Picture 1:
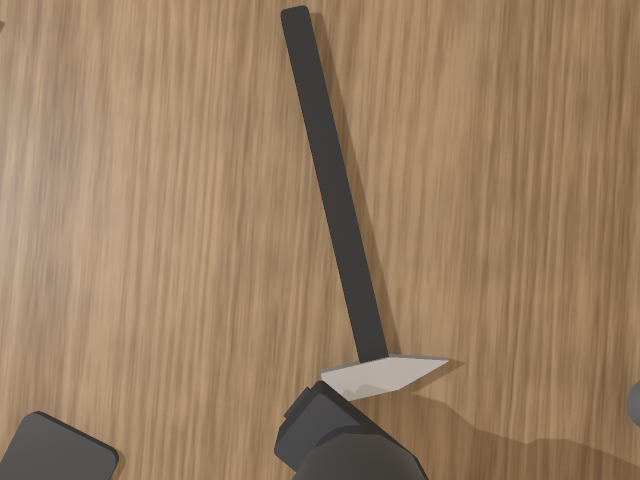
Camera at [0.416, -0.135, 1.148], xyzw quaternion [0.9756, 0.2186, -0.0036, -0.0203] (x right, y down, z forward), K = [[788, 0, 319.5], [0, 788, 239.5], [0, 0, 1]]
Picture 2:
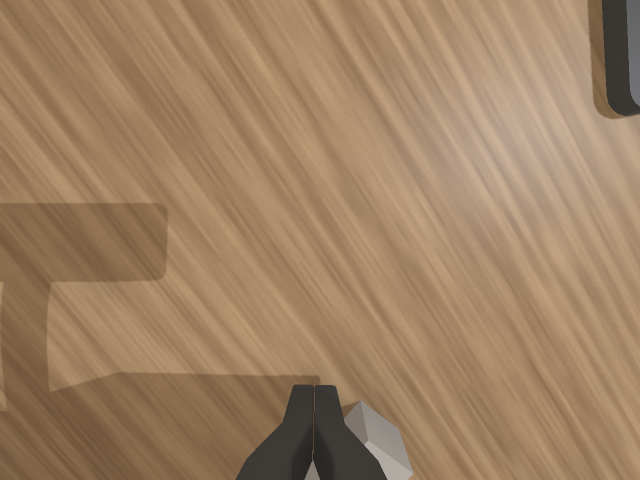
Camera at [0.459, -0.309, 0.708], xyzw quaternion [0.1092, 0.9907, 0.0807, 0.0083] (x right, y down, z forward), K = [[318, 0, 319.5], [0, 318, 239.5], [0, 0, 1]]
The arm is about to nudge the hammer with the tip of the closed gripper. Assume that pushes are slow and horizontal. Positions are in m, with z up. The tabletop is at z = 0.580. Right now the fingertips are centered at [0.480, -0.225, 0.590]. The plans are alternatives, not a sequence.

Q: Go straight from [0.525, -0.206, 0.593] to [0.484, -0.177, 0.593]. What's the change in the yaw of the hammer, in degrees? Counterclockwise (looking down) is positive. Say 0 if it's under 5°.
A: 0

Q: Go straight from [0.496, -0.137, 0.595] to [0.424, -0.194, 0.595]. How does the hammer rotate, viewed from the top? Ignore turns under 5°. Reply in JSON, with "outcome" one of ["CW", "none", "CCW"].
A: {"outcome": "CCW"}

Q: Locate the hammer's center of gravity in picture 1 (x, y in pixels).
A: [367, 344]

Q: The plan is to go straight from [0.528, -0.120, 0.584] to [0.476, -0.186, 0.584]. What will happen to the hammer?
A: It slides, and turns clockwise by about 20° (seen from above).

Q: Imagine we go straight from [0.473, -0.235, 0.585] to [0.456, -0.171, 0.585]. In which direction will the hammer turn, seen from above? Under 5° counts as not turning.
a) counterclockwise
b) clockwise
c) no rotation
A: b
